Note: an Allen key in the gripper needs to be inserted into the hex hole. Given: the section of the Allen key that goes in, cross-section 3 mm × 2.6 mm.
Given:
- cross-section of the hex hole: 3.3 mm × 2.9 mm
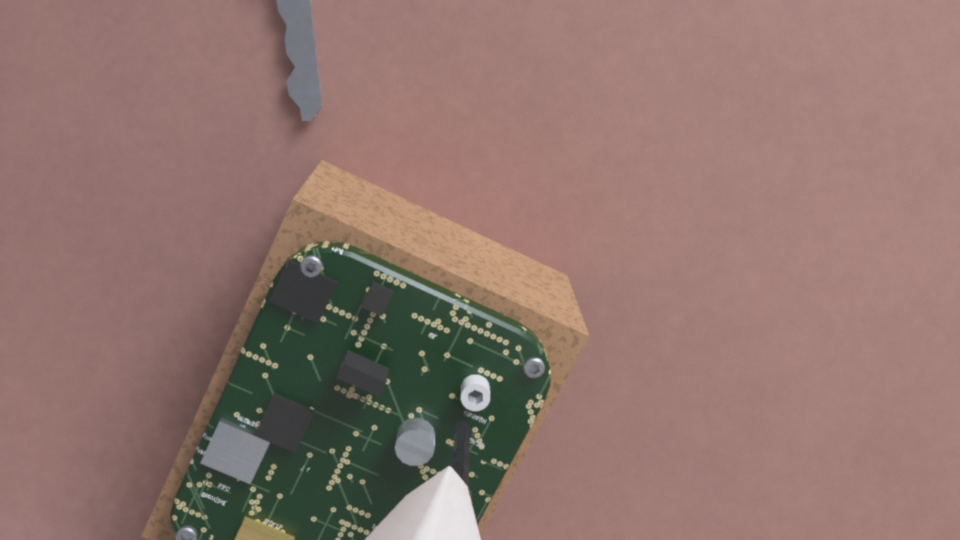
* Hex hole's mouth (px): [475, 397]
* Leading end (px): [462, 426]
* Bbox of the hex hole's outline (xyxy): [467, 389, 483, 405]
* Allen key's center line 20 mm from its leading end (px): [460, 473]
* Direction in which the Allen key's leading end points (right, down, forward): [0.00, -0.26, 0.97]
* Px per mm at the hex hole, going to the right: 5.2
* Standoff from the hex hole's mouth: 1.3 mm
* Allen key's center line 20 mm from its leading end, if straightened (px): [462, 475]
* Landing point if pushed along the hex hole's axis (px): [462, 423]
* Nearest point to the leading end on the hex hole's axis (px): [475, 400]

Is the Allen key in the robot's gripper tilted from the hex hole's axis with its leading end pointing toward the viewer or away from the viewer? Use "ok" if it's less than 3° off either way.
ok

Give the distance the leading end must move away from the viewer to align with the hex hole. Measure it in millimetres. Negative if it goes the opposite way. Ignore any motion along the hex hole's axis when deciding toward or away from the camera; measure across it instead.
-5.4

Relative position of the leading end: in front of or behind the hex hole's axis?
Behind
